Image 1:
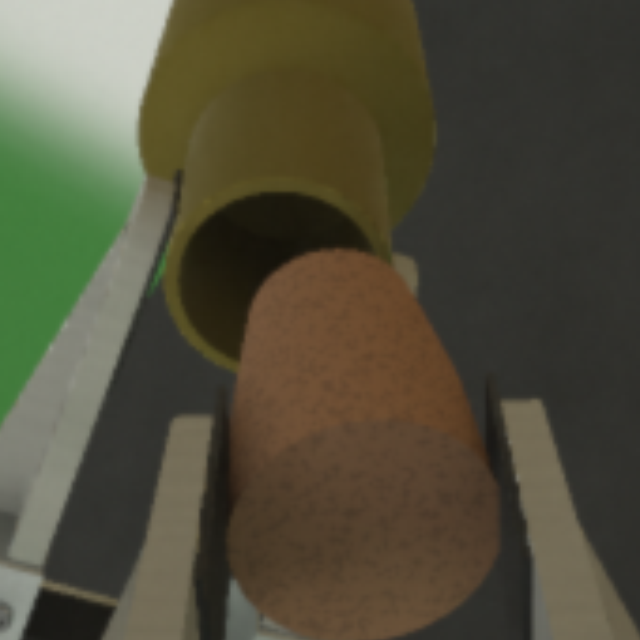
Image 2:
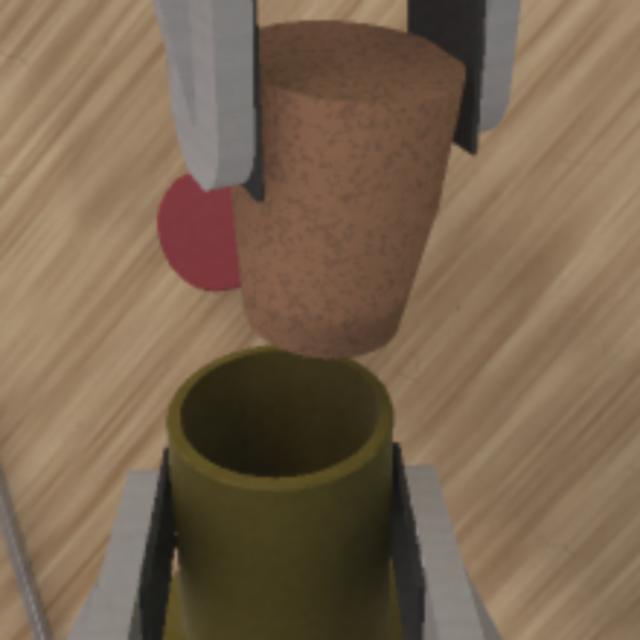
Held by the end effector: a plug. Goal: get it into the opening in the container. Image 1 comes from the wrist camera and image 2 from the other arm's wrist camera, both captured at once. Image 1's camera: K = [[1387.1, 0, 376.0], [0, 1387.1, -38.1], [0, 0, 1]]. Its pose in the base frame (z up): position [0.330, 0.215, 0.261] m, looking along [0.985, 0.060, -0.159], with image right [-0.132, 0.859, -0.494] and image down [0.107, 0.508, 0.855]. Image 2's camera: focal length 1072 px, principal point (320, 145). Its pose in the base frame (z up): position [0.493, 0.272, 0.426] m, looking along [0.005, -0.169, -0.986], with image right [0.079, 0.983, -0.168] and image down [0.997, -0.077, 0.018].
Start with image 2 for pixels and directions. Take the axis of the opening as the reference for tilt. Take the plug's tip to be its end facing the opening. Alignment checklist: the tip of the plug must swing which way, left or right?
right
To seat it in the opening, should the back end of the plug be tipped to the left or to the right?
left
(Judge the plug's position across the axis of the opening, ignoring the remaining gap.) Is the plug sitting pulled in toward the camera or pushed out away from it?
Pushed out away from the camera, 4.4 mm.
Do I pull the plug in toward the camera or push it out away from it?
Pull it in toward the camera, 4.4 mm.
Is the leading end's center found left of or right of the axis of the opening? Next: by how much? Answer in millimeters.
Right, 6.3 mm
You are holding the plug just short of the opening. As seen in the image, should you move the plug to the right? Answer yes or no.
No
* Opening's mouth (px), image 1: (279, 282)
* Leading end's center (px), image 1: (332, 322)
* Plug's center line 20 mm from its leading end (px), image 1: (348, 421)
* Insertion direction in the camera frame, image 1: [-0.04, -0.30, 0.95]
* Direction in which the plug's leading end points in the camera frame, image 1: [-0.13, -0.35, 0.93]
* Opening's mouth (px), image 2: (280, 408)
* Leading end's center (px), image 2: (322, 311)
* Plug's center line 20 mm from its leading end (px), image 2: (335, 186)
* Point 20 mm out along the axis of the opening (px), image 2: (276, 289)
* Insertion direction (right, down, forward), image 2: [0.01, 0.91, 0.41]
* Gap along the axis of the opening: 13.5 mm
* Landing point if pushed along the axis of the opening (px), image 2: (323, 388)
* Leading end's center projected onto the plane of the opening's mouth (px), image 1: (332, 270)
